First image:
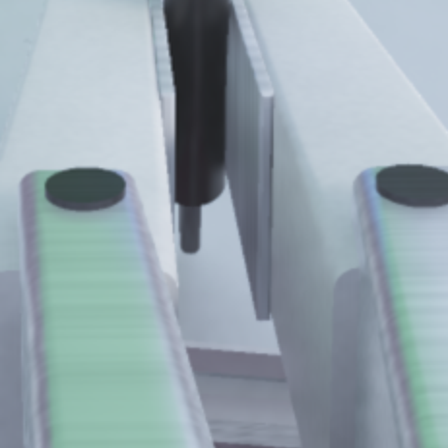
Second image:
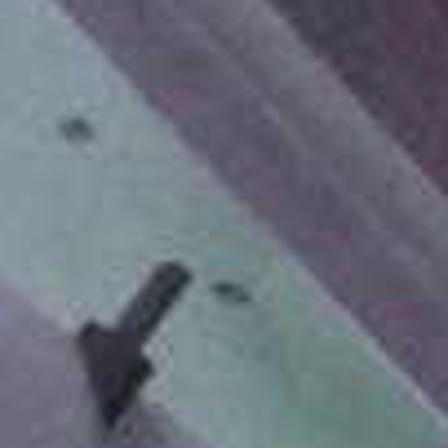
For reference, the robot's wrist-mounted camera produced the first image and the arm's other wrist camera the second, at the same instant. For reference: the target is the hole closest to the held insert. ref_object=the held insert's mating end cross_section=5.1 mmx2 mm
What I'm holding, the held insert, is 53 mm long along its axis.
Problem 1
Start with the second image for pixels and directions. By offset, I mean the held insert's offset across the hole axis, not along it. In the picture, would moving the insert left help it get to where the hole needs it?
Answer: No
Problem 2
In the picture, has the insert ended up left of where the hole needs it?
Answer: Yes
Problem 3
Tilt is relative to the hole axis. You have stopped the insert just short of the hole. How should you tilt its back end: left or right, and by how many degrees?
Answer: Left, 4°
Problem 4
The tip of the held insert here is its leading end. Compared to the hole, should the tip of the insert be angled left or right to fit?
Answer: Right.
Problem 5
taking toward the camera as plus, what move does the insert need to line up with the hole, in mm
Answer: -4.7 mm
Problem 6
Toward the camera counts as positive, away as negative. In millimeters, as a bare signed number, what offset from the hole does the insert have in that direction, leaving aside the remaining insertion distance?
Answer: 4.7
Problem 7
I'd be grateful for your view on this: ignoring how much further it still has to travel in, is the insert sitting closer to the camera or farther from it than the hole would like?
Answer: closer
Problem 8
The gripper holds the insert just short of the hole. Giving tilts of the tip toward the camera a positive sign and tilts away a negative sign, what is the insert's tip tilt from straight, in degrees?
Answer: +7°
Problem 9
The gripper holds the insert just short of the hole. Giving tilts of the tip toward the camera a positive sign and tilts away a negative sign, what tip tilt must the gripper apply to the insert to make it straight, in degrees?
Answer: -7°
